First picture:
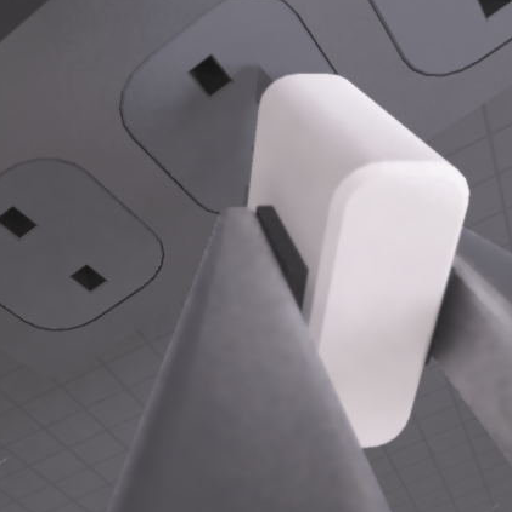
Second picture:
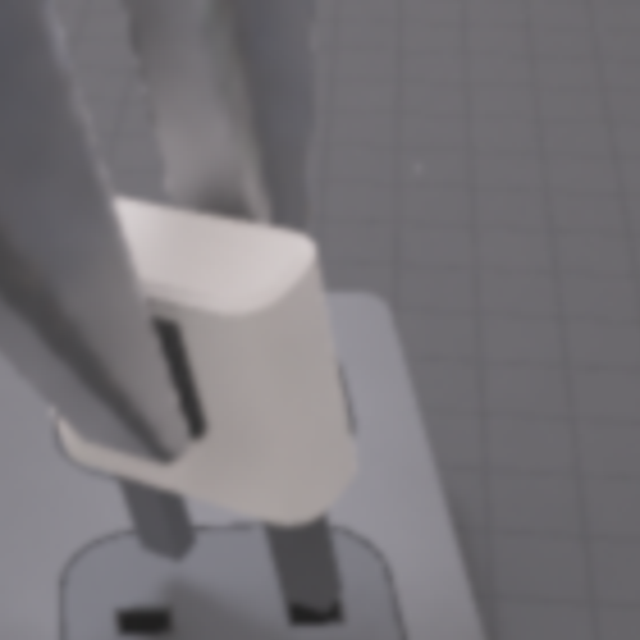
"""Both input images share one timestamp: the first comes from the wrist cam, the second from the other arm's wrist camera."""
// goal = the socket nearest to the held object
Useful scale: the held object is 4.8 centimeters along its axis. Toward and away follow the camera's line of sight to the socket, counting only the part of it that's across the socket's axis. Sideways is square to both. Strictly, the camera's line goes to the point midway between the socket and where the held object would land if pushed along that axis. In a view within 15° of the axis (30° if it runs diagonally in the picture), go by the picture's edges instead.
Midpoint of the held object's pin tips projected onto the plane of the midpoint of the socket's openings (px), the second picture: (238,615)
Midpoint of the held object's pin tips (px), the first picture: (261,143)
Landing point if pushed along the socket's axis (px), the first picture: (245,120)
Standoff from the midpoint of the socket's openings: 7.7 mm
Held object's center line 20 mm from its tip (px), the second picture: (204,449)
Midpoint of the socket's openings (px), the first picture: (242,116)
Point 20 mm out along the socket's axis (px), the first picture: (287,182)
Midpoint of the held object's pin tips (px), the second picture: (239,571)

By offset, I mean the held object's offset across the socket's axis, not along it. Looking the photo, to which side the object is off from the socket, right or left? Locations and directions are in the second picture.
Right

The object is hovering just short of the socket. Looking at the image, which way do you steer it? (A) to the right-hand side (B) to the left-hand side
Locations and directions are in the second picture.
B

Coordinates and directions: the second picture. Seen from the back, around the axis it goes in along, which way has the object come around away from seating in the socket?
Clockwise

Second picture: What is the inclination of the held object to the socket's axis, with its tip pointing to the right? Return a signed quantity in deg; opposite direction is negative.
13

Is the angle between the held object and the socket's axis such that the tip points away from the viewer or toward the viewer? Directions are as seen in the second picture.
Away

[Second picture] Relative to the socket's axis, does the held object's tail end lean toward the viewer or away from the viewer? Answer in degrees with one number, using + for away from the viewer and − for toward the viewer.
-2

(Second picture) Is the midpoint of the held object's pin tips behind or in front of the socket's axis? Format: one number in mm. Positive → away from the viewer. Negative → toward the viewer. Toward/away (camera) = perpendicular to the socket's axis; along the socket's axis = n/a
0.1
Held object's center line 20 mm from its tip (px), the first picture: (295,198)
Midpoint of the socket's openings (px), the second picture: (230,615)
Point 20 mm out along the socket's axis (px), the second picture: (233,495)

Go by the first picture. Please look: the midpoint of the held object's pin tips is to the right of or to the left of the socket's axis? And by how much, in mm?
0.0 mm
